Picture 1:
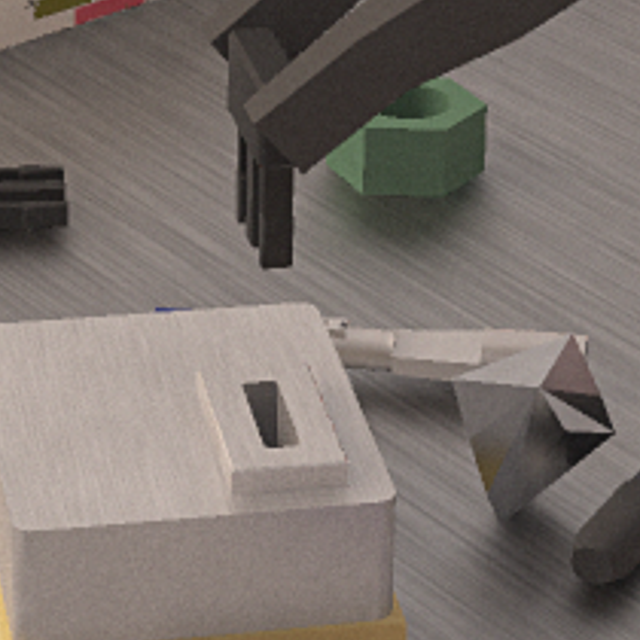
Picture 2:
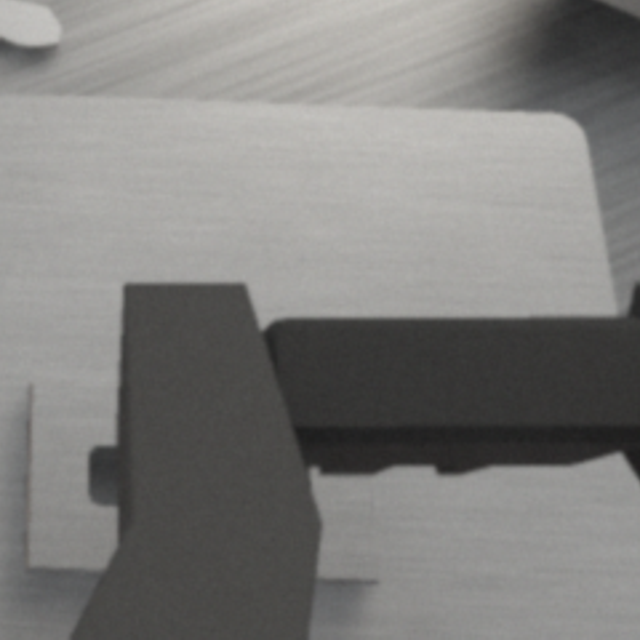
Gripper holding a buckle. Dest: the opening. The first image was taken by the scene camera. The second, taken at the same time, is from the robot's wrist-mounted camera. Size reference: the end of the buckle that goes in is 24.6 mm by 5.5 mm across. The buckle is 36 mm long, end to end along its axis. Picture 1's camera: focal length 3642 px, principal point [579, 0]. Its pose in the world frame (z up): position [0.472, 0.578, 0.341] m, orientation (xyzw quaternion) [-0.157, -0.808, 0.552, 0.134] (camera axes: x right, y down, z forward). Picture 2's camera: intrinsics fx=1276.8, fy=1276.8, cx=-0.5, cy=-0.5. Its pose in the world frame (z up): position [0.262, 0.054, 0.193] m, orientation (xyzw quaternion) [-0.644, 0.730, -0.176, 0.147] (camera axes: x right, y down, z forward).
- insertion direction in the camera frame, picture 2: [-0.01, 0.45, 0.89]
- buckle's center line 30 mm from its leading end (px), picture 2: [443, 390]
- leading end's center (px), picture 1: [263, 242]
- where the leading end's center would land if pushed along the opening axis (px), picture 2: [275, 480]
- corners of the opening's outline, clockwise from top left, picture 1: [240, 383], [276, 380], [301, 445], [264, 448]
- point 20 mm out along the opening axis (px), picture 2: [230, 457]
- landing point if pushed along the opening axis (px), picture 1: [261, 392]
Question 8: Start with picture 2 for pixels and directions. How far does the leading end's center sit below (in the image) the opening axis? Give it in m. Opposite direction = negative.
+0.0001
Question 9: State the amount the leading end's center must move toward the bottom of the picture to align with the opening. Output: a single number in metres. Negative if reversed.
-0.0001
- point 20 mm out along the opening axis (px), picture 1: [272, 313]
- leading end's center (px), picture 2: [340, 445]
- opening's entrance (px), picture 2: [199, 478]
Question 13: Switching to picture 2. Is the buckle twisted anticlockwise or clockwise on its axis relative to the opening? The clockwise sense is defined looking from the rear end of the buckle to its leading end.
anticlockwise
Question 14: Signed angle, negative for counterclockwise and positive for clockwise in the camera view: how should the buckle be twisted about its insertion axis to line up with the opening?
2°
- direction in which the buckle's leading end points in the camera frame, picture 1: [-0.04, 0.93, 0.35]
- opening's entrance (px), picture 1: [270, 413]
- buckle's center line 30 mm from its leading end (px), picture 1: [266, 86]
